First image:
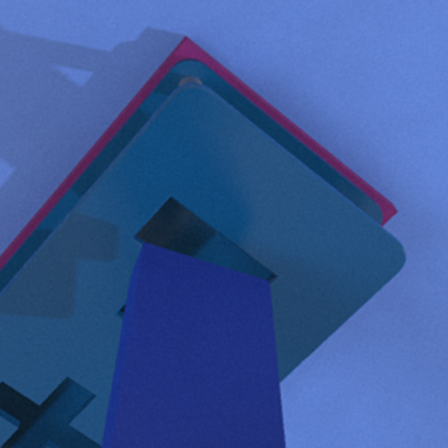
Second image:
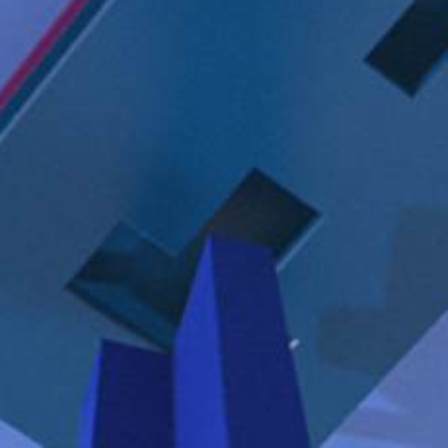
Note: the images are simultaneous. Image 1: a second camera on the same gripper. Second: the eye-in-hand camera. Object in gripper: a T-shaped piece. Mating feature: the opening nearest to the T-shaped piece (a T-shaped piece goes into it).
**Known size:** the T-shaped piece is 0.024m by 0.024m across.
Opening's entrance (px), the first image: [179, 284]
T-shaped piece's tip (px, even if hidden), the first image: [185, 308]
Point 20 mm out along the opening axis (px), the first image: [181, 341]
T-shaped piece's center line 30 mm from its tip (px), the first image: [178, 426]
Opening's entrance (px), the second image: [220, 270]
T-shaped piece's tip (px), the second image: [210, 329]
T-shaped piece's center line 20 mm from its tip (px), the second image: [216, 419]
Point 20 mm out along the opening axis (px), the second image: [217, 361]
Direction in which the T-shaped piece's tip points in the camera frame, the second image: [-0.09, -0.20, 0.98]
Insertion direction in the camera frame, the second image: [-0.03, -0.29, 0.96]
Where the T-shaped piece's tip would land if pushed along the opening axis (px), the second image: [212, 280]
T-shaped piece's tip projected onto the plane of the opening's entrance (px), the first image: [184, 278]

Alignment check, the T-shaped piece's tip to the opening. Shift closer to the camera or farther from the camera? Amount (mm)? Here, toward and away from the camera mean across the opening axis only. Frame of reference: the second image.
Closer, 1 mm

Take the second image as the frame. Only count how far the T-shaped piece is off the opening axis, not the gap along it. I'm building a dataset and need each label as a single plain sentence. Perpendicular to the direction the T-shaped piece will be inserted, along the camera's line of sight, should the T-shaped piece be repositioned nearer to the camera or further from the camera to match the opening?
It should be repositioned nearer to the camera.

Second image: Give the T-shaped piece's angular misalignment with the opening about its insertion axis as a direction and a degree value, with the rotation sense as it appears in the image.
anticlockwise 21 deg

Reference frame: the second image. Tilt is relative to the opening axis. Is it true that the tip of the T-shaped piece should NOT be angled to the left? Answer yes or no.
yes

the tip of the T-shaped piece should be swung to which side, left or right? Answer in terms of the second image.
right

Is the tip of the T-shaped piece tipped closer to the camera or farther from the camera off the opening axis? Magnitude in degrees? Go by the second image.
Farther, 5°

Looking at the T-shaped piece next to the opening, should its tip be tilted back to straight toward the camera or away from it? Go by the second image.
Its tip should be tilted back toward the camera.
